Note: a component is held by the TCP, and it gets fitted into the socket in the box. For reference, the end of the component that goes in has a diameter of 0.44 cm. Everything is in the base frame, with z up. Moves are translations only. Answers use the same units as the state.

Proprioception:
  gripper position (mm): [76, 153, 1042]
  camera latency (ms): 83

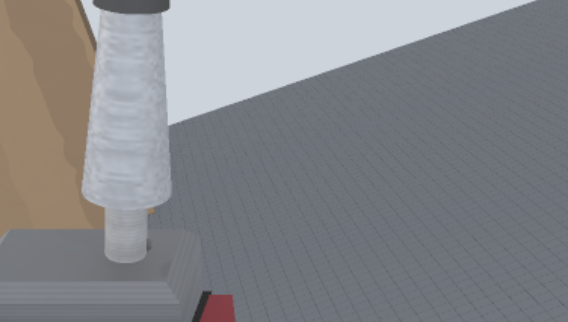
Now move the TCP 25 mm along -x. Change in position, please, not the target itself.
[-25, 0, 0]

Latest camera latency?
83 ms
